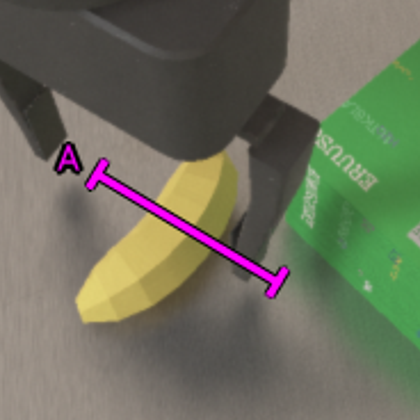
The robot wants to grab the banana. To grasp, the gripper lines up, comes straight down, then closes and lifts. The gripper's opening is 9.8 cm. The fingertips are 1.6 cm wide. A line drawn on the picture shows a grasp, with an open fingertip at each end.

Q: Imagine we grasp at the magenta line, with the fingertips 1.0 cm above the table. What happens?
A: It's held firmly, and lifts cleanly.
